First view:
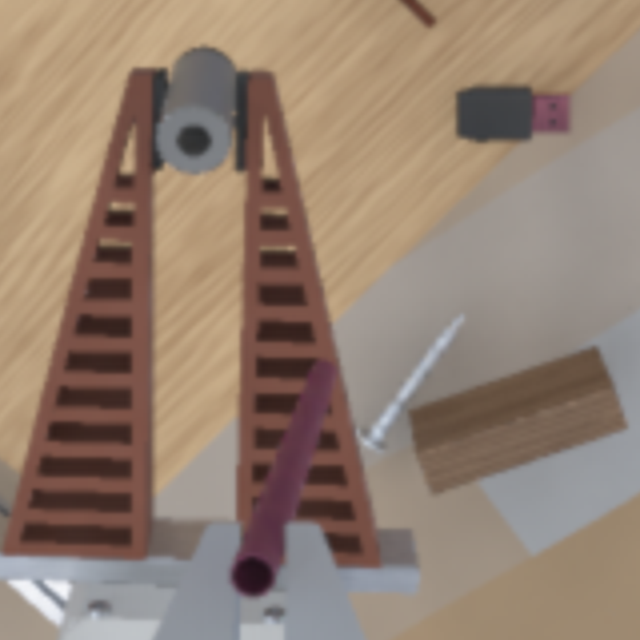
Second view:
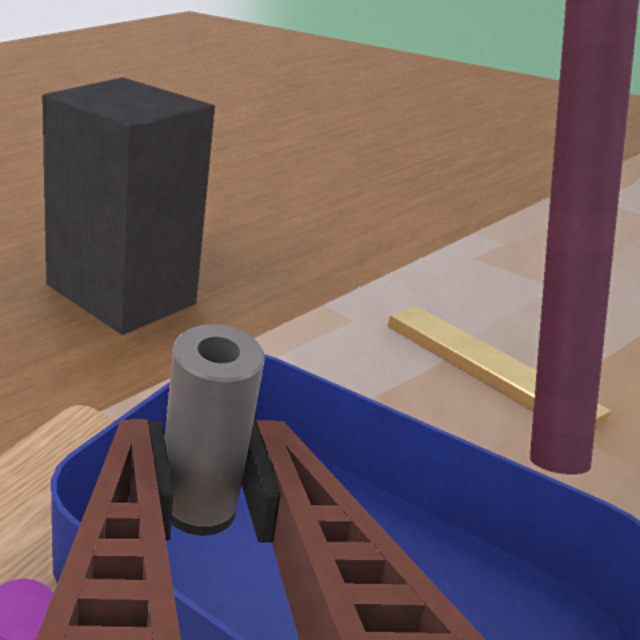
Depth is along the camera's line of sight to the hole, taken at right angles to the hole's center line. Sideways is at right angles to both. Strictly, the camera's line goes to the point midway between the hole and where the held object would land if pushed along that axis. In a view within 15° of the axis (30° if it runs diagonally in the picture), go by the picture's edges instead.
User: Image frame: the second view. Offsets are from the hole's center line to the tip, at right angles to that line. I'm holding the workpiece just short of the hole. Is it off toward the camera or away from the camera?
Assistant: It's off toward the camera.

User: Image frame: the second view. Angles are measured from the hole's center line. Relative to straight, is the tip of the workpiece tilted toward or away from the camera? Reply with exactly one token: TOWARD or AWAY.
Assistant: TOWARD

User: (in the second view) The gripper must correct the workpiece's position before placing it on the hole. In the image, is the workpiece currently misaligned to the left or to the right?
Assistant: To the right

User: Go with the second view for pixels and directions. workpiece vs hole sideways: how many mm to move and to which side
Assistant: 36.5 mm, left

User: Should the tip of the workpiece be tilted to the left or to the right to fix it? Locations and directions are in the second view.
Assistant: The tip should be tilted to the left.

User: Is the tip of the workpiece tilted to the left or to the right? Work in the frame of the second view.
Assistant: The tip is tilted to the right.

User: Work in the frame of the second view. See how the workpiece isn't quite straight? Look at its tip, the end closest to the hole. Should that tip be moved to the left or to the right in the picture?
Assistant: Left
